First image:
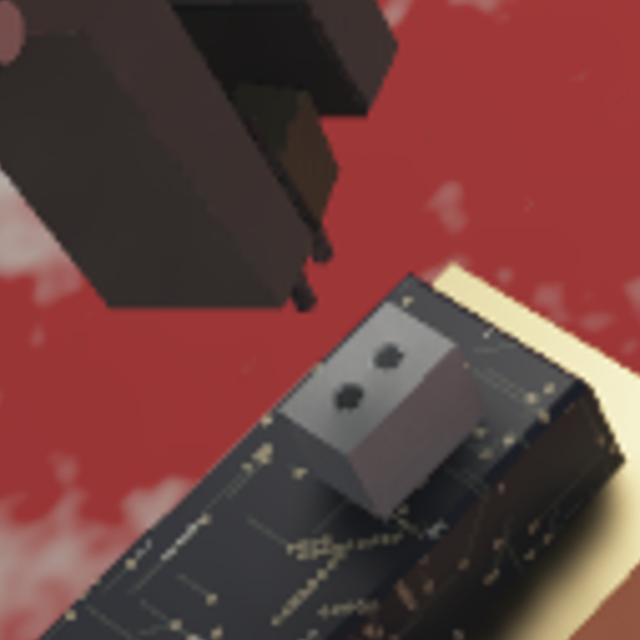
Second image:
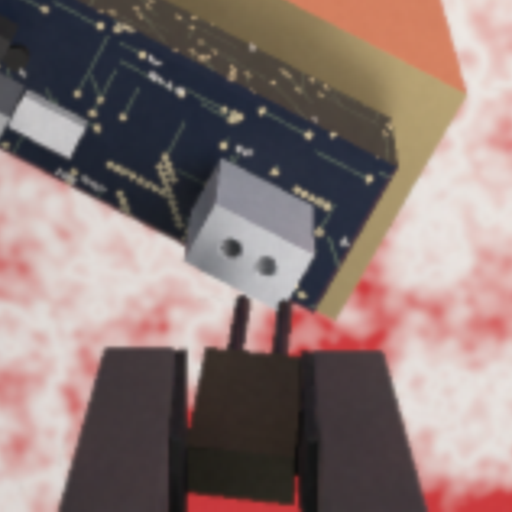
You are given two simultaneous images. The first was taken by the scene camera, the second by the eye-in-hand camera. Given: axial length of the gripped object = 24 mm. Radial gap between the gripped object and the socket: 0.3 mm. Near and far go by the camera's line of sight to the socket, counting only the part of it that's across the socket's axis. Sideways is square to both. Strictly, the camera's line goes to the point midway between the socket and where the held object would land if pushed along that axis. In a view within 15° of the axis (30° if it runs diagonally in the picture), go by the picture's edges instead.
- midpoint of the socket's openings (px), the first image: (367, 377)
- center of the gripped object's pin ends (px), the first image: (314, 279)
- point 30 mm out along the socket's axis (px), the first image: (260, 180)
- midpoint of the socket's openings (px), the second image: (248, 258)
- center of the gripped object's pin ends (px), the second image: (264, 303)
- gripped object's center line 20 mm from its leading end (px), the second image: (243, 448)
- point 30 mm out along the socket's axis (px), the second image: (235, 432)
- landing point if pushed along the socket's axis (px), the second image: (267, 244)
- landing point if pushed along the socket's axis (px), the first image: (355, 354)
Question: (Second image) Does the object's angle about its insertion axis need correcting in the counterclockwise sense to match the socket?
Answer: No.
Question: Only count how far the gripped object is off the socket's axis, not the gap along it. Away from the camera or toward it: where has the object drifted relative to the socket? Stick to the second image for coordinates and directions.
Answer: Toward it
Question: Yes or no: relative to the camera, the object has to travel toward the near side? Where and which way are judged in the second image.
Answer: No
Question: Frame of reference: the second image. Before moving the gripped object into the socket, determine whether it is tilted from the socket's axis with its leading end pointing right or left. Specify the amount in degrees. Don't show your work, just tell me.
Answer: right, 3.9 degrees
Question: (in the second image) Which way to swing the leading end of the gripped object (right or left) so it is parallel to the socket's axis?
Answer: left
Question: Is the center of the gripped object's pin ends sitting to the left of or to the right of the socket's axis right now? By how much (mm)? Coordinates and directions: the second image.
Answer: right, 2.3 mm
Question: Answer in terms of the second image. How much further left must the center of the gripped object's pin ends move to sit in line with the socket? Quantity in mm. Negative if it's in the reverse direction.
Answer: 2.3
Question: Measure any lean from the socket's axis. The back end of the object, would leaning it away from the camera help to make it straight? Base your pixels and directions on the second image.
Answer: No
